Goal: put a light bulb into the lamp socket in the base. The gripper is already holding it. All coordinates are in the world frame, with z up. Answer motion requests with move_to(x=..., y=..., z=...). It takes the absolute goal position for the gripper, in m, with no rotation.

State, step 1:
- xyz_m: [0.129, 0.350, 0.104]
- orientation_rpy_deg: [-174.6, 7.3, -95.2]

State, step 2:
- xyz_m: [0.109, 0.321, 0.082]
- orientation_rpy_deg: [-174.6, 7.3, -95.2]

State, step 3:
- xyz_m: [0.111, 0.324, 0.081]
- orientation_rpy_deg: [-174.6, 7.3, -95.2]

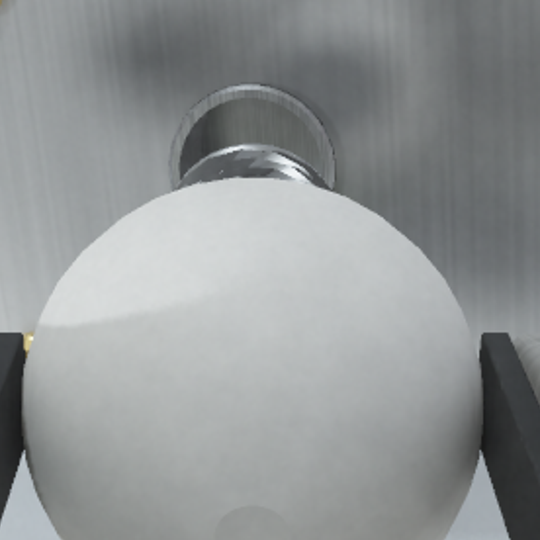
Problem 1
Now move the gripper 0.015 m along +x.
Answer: move_to(x=0.126, y=0.324, z=0.081)

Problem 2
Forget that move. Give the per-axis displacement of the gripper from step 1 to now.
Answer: [-0.018, -0.026, -0.023]
